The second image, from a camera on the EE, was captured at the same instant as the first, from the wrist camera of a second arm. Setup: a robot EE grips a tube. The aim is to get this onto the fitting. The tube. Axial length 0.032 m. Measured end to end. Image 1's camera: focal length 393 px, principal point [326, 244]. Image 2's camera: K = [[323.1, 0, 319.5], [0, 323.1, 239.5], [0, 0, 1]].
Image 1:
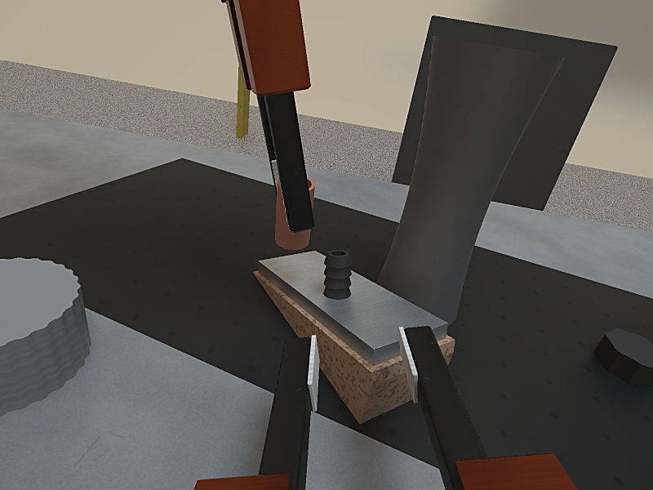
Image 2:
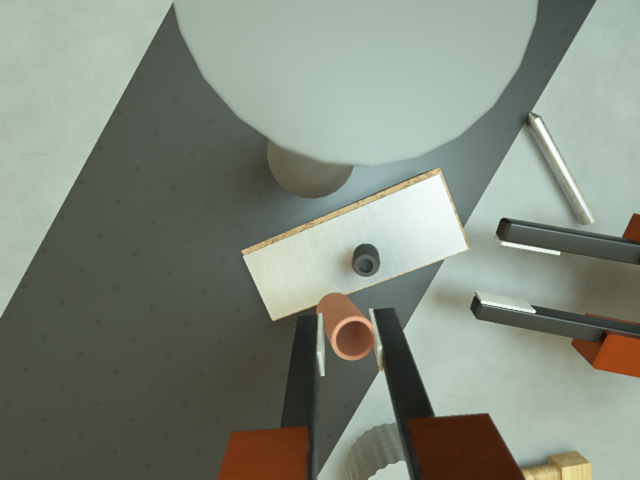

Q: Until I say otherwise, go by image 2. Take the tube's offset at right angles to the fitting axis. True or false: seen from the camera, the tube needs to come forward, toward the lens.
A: True
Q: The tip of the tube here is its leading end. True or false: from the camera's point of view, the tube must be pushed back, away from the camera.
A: False
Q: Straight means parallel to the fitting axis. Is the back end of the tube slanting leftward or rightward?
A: It slants rightward.
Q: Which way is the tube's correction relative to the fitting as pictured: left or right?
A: Right
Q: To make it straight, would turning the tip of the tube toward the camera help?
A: Yes
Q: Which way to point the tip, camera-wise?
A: Toward the camera.
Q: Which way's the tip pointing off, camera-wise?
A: Away from the camera.
